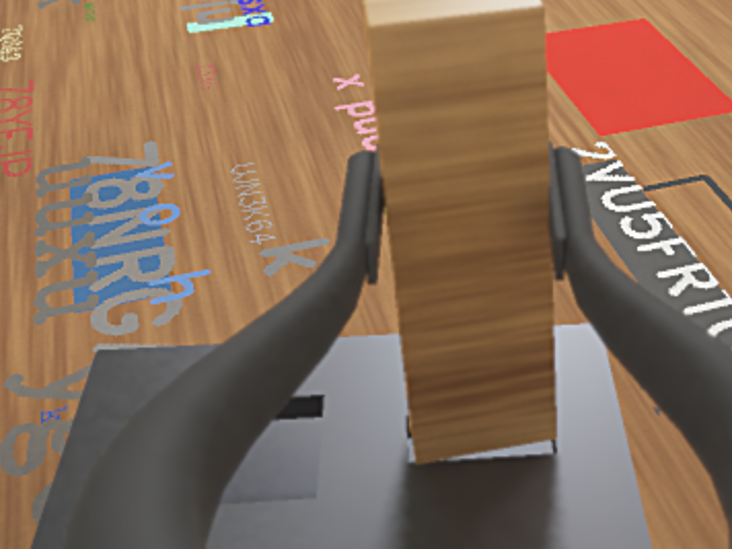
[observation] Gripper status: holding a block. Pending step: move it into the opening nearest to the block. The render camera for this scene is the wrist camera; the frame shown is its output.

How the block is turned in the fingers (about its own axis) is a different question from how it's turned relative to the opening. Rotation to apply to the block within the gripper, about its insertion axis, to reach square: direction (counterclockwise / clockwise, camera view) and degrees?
clockwise, 9°
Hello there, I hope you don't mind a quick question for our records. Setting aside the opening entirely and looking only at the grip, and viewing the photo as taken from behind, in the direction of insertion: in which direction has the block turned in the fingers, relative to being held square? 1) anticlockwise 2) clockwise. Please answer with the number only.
1
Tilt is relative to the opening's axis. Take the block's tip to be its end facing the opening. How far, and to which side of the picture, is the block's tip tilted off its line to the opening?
3° to the right
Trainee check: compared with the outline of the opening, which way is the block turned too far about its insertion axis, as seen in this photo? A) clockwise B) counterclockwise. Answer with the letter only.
B
